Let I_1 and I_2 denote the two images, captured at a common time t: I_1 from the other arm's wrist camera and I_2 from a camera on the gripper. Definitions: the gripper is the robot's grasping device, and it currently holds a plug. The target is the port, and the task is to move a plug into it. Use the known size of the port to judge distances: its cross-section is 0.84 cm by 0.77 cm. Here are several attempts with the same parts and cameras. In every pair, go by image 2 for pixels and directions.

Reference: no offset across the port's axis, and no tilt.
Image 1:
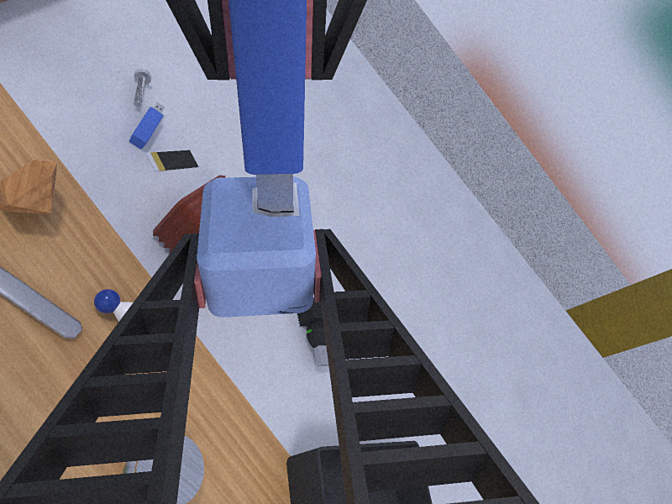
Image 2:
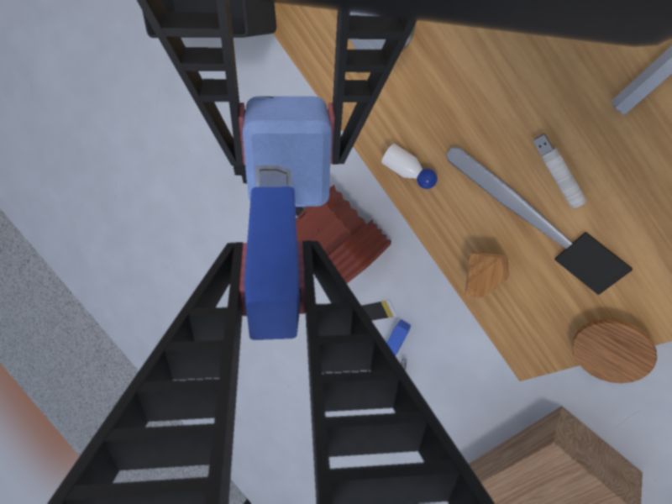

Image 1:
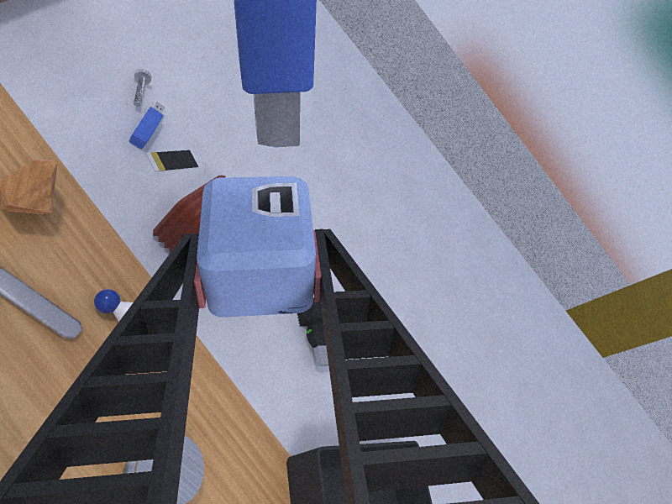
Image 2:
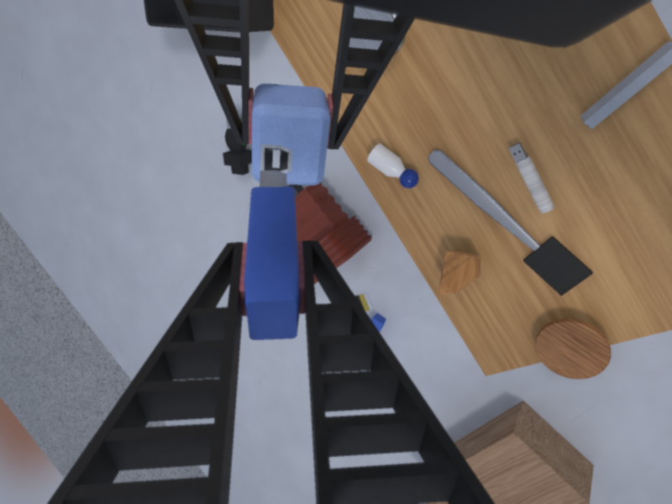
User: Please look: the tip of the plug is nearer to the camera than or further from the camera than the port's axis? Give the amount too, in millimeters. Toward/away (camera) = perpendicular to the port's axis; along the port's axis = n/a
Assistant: 4 mm nearer

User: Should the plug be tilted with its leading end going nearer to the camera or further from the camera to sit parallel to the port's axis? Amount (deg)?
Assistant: 0°
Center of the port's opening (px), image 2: [276, 160]
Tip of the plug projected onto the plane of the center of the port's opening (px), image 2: [274, 149]
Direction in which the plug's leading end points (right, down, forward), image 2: [-0.09, -0.64, 0.76]

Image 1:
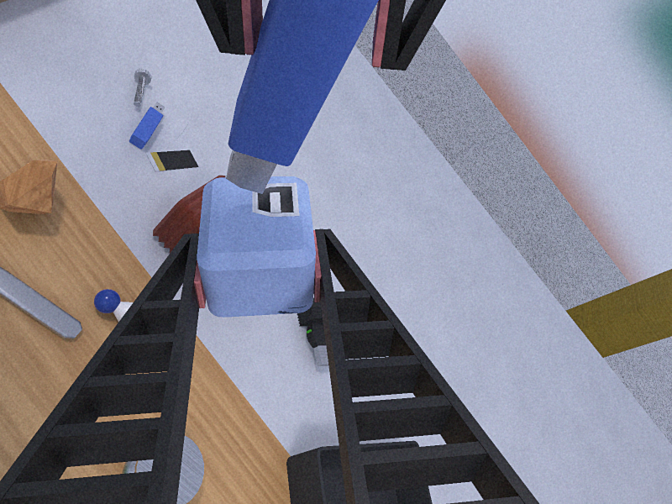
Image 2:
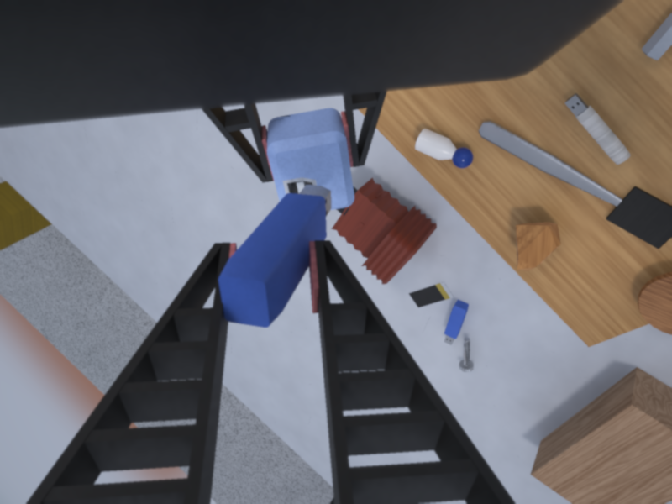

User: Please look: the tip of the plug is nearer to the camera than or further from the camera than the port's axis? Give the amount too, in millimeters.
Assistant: 4 mm nearer

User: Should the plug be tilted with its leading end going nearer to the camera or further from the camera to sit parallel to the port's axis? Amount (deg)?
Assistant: 11° nearer
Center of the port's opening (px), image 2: [301, 192]
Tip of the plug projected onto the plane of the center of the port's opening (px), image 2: [316, 178]
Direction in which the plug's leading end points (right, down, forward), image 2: [0.26, -0.49, 0.83]

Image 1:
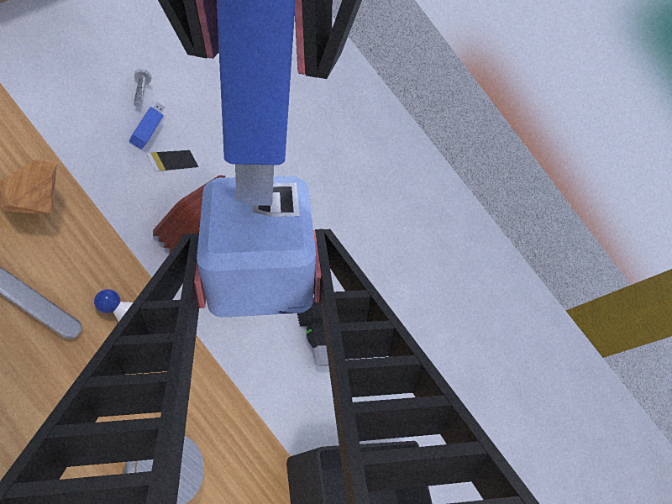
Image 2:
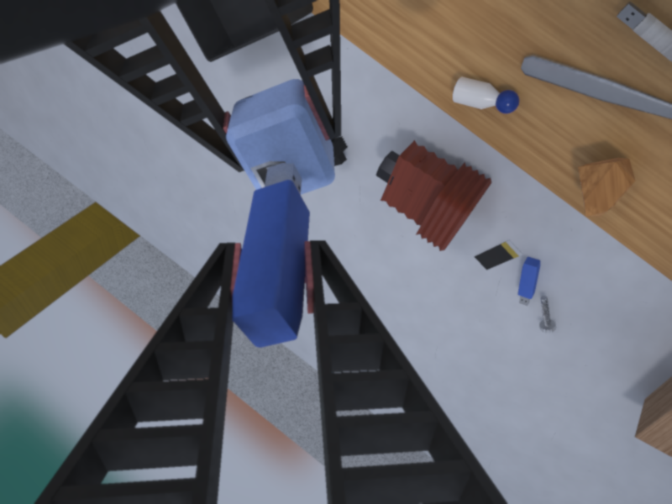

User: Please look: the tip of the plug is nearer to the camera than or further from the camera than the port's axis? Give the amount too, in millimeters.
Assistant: 3 mm nearer

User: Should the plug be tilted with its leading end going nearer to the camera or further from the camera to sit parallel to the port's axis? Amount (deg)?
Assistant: 3° further
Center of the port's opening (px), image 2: [274, 177]
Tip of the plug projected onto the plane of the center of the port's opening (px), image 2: [286, 168]
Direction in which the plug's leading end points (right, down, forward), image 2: [0.01, -0.71, 0.70]
